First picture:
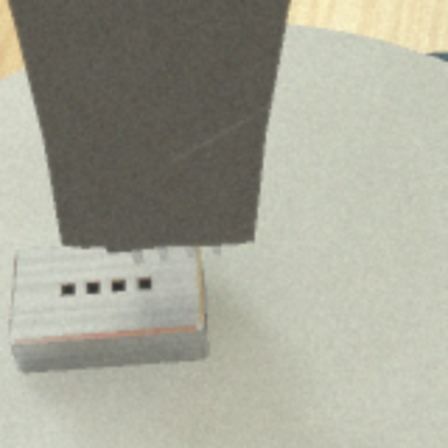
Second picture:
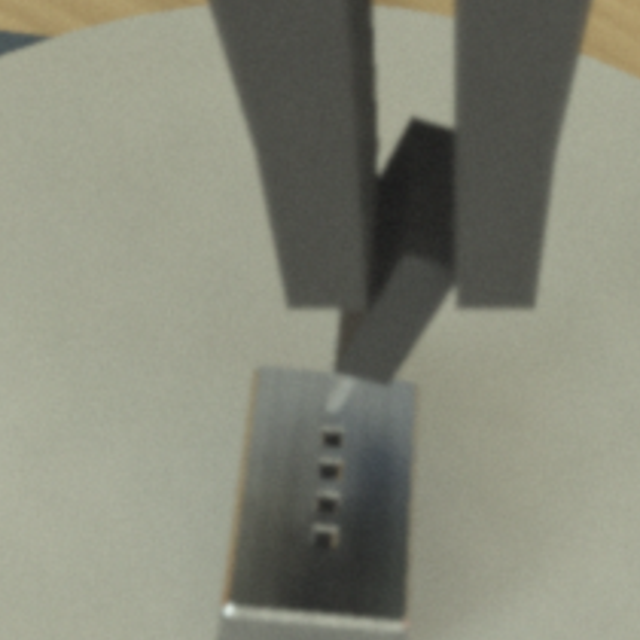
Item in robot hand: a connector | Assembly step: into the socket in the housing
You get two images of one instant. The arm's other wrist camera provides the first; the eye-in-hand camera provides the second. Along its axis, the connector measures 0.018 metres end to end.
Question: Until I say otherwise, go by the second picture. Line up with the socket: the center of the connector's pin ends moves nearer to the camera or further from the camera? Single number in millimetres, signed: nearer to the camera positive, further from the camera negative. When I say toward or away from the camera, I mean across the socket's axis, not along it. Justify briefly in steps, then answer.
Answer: The second picture: leading end at (336, 357), socket at (328, 486)
The first picture: leading end at (178, 255), socket at (105, 286)
Let g be the gap along the axis, d the offset away from the second picture's camera, and s the offset to the right in the second picture
s ≈ -0.8 mm
In the second picture it looks 8.2 mm out along the axis: 0.57 g + 0.82 d + 0.01 s = 8.2
In the first picture it looks 1.1 mm out along the axis: 0.59 g - 0.22 d - 0.78 s = 1.1
Solving: g = 3.6 mm, d = 7.5 mm
=> 7.5

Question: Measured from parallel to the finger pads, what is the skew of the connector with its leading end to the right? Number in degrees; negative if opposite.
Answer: -22

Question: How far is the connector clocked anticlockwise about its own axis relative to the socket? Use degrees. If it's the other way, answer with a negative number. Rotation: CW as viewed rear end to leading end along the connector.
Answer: 0

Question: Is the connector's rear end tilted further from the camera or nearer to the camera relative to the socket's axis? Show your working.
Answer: If it were straight, the connector would be seen about 40° from end-on
It's seen about 37° from end-on
Its rear end leans 40 - 37 = 3° nearer to the camera, so its leading end points further from the camera
=> nearer

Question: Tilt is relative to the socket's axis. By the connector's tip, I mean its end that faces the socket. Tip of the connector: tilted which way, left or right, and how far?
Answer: 13° to the left
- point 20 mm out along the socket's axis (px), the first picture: (73, 151)
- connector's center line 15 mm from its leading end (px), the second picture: (416, 223)
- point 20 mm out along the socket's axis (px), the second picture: (364, 276)
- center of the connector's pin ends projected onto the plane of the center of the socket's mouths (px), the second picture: (331, 391)
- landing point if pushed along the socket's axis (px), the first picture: (181, 277)
